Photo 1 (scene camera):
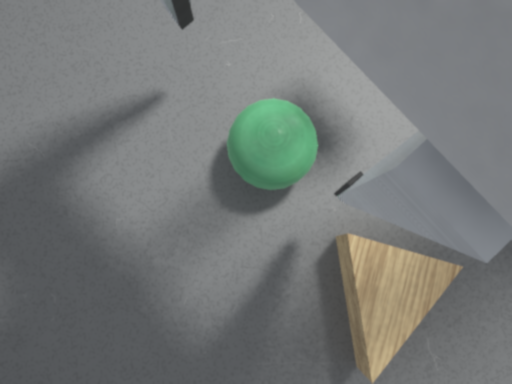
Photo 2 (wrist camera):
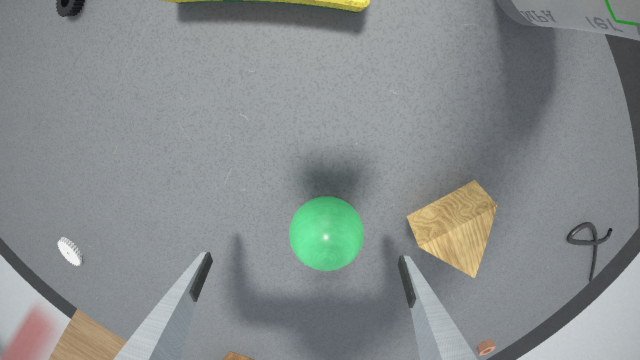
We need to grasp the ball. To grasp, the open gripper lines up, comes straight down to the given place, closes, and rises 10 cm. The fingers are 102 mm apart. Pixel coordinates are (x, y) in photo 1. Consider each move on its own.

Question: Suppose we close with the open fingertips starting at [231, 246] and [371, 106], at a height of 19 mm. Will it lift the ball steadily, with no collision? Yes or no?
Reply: No

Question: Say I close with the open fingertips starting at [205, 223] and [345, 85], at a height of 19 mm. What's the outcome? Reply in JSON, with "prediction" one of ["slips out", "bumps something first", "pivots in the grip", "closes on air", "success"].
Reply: {"prediction": "success"}

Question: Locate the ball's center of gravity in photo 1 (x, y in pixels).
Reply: [272, 144]
